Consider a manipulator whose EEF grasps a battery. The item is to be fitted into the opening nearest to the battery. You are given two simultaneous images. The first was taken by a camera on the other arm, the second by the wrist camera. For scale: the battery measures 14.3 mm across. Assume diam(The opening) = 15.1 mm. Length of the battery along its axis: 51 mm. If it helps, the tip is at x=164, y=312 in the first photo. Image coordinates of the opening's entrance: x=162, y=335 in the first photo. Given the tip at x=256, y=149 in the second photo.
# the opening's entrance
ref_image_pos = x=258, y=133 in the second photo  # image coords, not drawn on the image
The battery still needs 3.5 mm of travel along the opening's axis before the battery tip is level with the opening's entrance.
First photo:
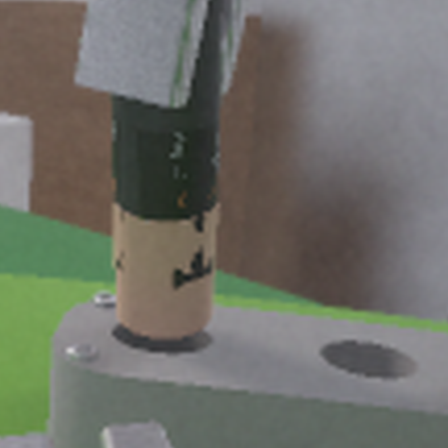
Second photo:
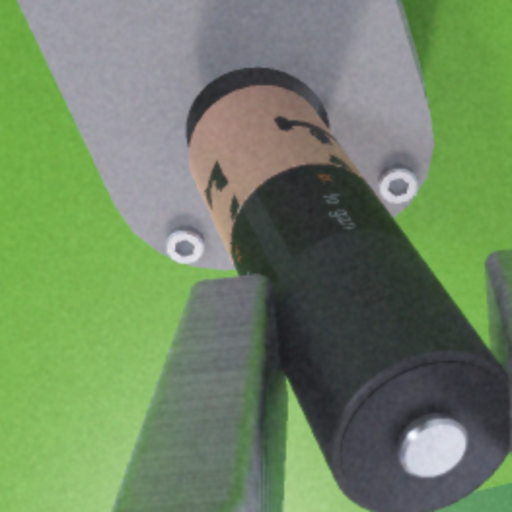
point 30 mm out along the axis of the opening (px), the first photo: x=178, y=135
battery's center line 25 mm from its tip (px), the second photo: x=326, y=266
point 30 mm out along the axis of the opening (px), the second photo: x=249, y=292
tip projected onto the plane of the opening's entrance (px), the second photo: x=257, y=133
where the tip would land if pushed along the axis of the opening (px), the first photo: x=162, y=335

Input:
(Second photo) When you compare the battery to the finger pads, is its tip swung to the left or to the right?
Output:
left

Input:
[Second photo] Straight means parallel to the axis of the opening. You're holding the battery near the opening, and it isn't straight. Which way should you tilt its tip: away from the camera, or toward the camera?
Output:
toward

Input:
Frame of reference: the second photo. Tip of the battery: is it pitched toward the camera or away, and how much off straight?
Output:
Away, 4°

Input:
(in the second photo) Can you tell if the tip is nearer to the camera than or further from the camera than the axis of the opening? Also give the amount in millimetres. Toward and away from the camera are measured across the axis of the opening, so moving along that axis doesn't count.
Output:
0 mm

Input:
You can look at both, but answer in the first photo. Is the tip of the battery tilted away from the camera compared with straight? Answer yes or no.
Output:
yes

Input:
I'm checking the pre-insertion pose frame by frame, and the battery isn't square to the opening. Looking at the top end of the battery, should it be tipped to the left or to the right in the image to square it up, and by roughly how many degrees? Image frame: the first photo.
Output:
To the right, about 3°

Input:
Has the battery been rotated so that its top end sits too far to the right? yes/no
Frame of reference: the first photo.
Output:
no
